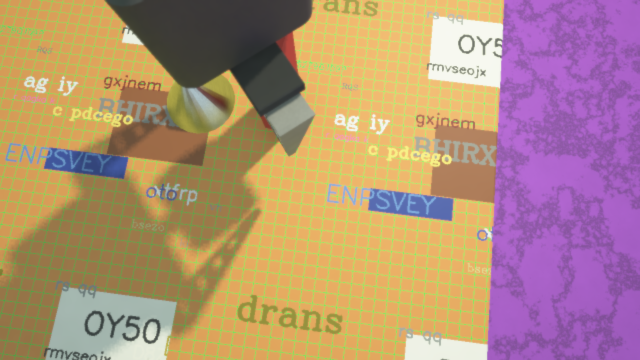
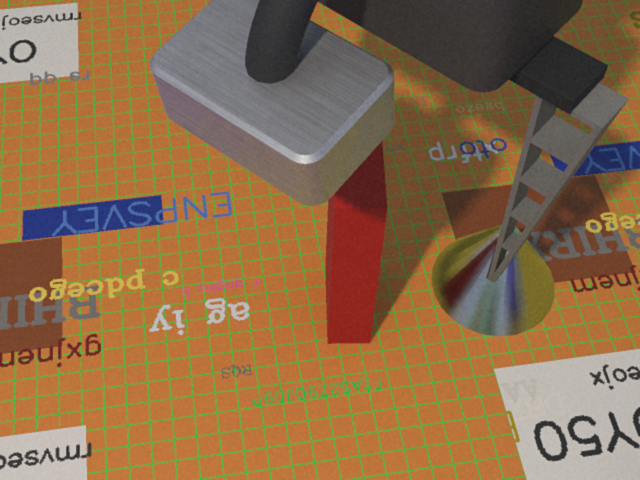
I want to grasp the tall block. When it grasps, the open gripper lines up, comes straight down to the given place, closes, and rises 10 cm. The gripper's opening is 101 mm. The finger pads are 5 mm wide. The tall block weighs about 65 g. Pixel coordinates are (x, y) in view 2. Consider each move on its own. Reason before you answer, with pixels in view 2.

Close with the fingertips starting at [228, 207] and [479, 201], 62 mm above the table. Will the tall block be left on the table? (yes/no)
Way in: clear.
The fingers overlap it by 36 mm from their tips.
Width at the pads: 18 mm
Once gripped, the pads press on it head-on.
Weight: about 65 g
Center of mass: [352, 242], 9 mm horizontally from the middle of where it's gripped
The pads can hold that.
Answer: no

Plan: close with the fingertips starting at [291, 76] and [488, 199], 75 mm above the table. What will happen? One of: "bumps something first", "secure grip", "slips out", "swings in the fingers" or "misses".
Way in: clear.
Between the pads: nothing. They close 11 mm to the side of it.
Answer: misses
